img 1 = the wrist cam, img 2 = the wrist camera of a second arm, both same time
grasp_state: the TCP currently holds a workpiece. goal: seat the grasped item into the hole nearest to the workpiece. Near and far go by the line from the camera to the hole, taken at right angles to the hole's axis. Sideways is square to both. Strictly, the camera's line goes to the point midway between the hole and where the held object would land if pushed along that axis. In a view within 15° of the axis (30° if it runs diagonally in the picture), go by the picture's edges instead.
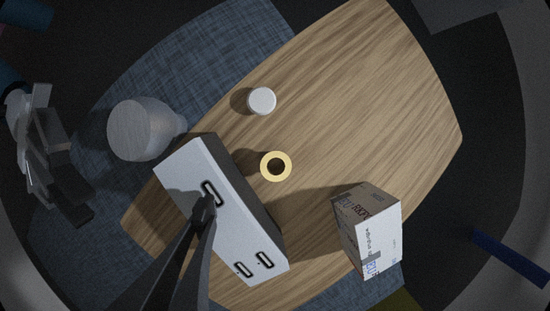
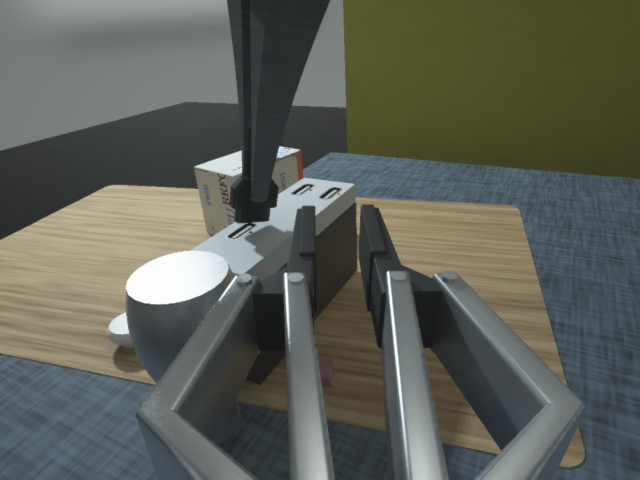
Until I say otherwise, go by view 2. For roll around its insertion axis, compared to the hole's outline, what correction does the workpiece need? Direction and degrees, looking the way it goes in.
Counterclockwise 32°

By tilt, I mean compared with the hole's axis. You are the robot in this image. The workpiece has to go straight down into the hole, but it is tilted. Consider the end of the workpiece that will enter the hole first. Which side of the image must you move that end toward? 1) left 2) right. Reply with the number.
2

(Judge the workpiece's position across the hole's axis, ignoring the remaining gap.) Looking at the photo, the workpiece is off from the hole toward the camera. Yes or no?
No

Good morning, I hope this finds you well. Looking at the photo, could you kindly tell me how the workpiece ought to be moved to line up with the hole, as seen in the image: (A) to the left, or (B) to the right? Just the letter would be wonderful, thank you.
A

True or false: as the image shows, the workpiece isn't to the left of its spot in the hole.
True

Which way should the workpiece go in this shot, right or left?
It should go left.
